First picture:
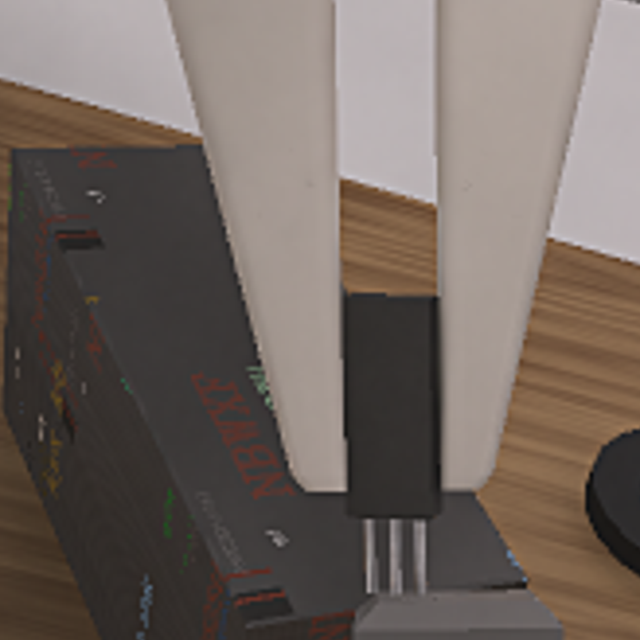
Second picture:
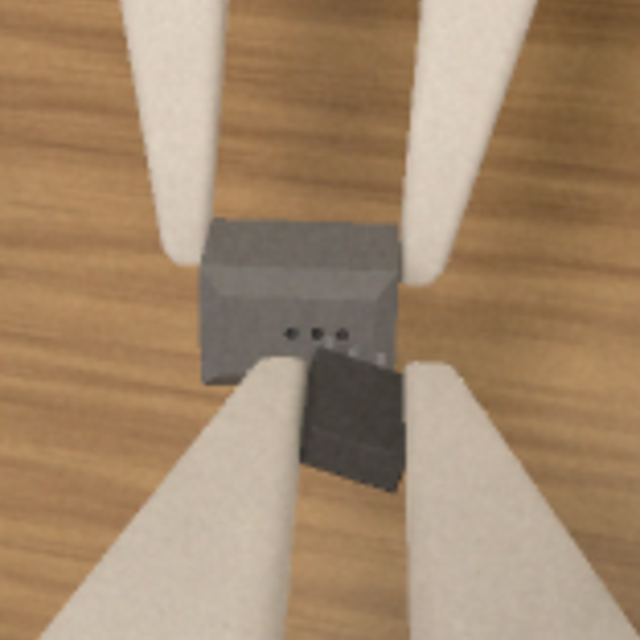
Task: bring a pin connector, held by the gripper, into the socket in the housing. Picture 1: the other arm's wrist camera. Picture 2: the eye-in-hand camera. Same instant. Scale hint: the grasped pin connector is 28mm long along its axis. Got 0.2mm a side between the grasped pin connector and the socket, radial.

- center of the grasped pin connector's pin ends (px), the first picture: (396, 593)
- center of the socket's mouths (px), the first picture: (435, 597)
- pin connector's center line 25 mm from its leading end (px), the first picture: (389, 330)
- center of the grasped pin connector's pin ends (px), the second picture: (354, 348)
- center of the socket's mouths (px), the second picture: (317, 335)
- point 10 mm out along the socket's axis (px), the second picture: (313, 378)
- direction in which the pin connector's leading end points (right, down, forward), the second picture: [0.00, -0.33, 0.94]
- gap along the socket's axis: 0 mm
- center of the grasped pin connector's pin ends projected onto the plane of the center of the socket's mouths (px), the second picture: (354, 347)
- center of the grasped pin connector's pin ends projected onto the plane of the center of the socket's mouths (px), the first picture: (396, 595)

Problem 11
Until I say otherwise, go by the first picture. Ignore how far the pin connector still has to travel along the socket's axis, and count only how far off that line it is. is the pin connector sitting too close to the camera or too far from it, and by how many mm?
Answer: too far from the camera, 1 mm

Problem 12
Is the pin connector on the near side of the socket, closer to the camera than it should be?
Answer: No

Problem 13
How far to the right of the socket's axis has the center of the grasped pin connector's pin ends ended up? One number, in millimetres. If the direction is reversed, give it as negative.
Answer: -4

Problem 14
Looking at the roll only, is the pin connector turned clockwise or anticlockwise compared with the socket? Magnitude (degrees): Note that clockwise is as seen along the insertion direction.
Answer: clockwise, 18°

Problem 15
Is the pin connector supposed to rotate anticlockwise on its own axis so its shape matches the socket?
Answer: yes

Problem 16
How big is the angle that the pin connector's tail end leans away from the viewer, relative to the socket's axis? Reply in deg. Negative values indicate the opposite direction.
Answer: -5

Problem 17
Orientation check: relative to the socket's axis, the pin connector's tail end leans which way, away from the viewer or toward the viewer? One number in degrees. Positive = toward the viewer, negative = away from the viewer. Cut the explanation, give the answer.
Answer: 5

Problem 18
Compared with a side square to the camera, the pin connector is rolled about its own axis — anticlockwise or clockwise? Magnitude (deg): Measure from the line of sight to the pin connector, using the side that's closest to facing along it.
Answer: Can't tell exactly from this view: probably between 35° clockwise and 5° clockwise. I'd look again from closer, or from another side.

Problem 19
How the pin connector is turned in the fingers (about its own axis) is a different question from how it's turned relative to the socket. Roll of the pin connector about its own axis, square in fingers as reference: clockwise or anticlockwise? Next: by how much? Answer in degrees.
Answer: clockwise, 18°

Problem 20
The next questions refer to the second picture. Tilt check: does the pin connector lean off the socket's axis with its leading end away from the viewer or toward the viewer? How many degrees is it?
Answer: away, 5°
